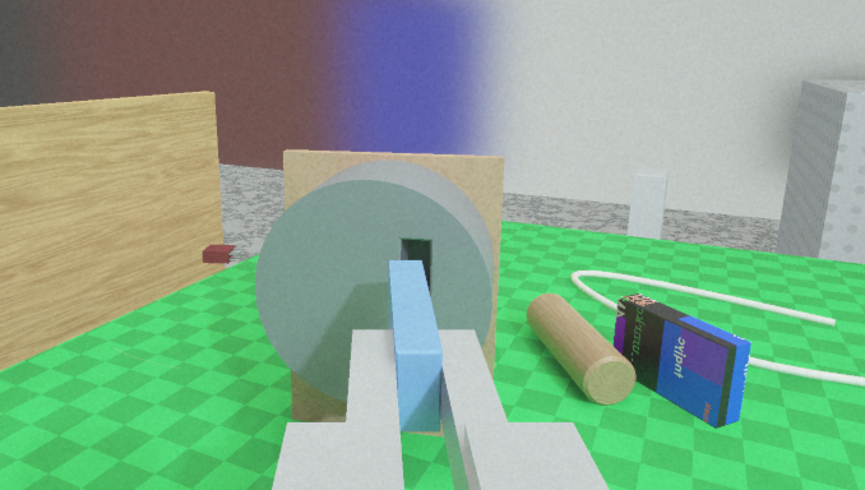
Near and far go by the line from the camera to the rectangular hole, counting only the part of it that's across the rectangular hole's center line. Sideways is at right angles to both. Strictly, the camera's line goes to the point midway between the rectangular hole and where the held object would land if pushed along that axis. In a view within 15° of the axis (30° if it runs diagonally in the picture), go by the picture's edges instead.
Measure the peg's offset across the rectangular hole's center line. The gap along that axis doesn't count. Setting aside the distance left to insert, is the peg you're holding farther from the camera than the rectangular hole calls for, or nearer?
Nearer
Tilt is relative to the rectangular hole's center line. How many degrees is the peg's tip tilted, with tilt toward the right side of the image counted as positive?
-11°
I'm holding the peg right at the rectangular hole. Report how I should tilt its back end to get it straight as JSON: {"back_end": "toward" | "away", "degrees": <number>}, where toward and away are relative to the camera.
{"back_end": "away", "degrees": 4}
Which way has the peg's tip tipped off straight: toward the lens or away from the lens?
Away from the lens, by 4°.
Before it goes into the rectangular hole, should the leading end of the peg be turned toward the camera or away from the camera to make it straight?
toward
